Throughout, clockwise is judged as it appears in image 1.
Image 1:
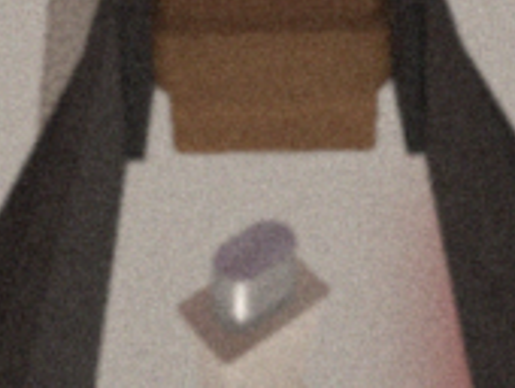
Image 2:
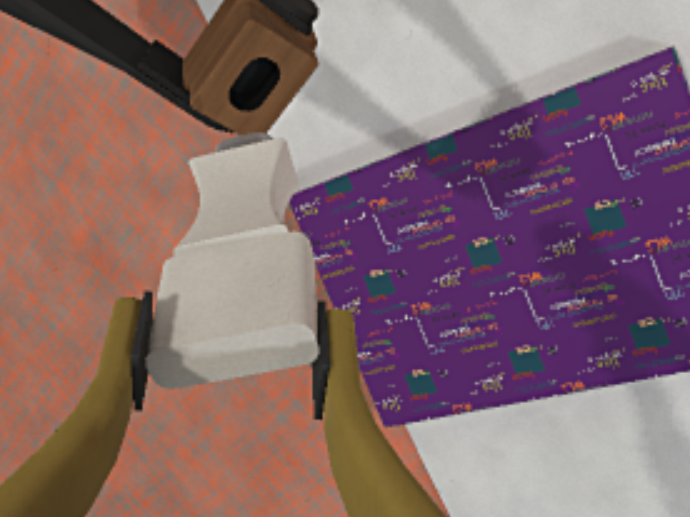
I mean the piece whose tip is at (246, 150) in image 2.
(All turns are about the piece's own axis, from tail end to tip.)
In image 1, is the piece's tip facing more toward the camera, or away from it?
toward
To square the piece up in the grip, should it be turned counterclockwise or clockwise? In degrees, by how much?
19° counterclockwise
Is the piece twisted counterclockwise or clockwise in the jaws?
clockwise
